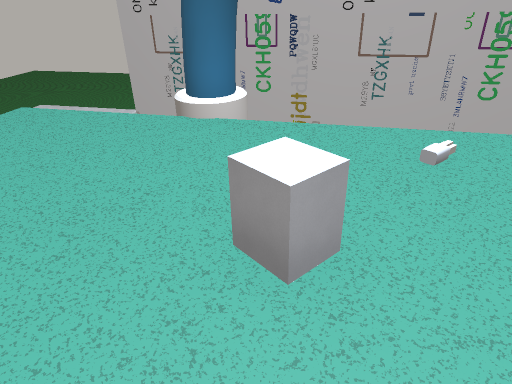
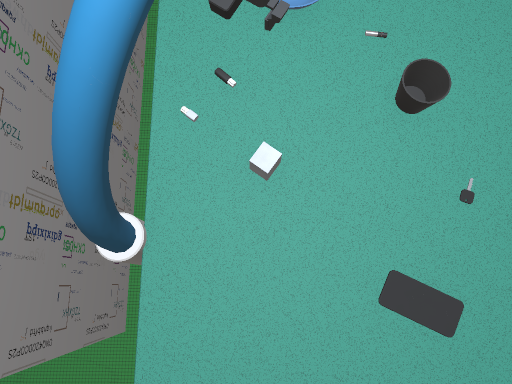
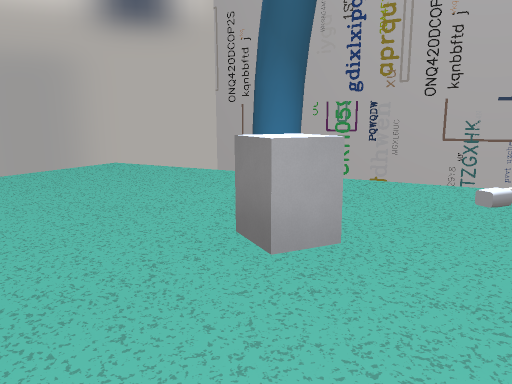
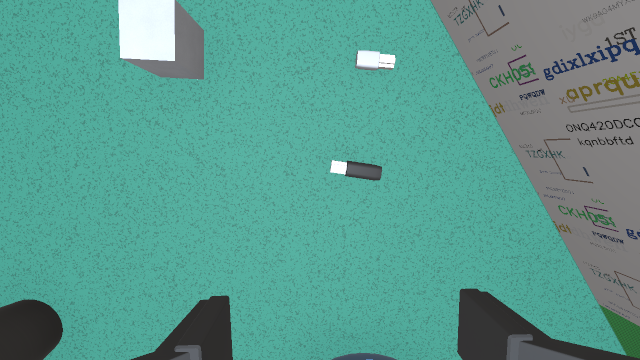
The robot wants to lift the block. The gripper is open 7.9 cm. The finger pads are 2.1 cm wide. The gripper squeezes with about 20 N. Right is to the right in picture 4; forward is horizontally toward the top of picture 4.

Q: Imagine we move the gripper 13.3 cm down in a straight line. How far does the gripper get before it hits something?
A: All the way
